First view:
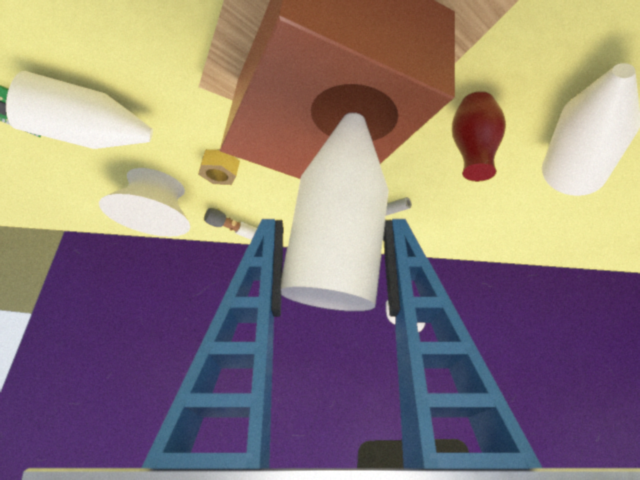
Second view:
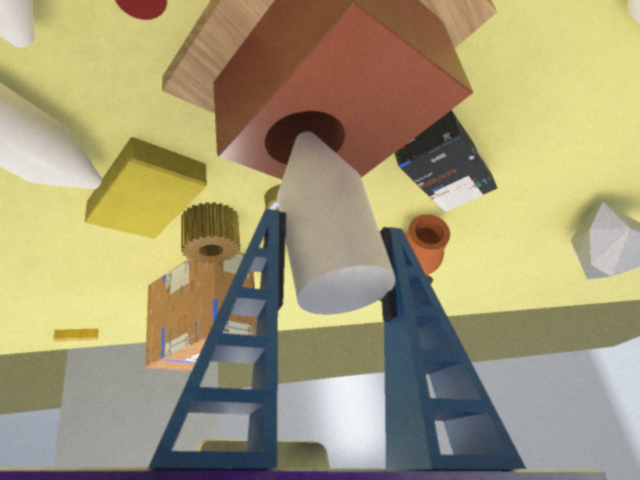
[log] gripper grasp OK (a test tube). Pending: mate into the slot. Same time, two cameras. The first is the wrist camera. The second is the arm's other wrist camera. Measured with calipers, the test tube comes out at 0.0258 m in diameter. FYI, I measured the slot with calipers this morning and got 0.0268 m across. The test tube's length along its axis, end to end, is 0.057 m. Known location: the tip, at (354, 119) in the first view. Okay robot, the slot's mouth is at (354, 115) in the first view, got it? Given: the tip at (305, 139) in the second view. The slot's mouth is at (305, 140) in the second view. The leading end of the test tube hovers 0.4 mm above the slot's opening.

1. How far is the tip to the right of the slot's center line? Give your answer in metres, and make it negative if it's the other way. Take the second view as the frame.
0.000
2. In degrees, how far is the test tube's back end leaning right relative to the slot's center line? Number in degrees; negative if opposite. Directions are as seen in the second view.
+4
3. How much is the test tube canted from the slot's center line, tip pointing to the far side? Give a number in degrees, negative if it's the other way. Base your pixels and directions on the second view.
+5
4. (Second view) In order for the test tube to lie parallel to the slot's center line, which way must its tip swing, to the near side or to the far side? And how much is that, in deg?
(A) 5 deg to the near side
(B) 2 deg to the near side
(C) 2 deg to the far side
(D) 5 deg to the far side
A
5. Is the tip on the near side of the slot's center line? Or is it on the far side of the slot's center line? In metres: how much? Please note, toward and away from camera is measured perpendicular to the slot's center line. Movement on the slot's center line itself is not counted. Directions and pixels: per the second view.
near side, 0.001 m
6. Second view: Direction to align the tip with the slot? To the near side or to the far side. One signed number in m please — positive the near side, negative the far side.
-0.001
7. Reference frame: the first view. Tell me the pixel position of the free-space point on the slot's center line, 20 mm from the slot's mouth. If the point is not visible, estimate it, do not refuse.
(347, 170)
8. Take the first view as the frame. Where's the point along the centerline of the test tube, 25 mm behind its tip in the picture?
(343, 192)
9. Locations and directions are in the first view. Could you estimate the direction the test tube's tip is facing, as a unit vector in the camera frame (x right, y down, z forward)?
[0.16, -0.94, 0.31]
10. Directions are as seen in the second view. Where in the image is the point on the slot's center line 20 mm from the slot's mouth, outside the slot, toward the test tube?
(313, 190)
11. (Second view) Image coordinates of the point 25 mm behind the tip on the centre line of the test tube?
(321, 198)
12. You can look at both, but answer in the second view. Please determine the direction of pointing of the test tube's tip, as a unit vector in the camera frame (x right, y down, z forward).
[-0.19, -0.82, 0.54]
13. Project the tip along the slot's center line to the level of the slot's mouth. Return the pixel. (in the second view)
(305, 138)
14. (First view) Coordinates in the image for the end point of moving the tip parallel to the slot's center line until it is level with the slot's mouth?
(354, 118)
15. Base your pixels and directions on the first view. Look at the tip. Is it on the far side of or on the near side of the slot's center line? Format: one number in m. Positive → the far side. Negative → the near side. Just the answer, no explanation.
+0.001
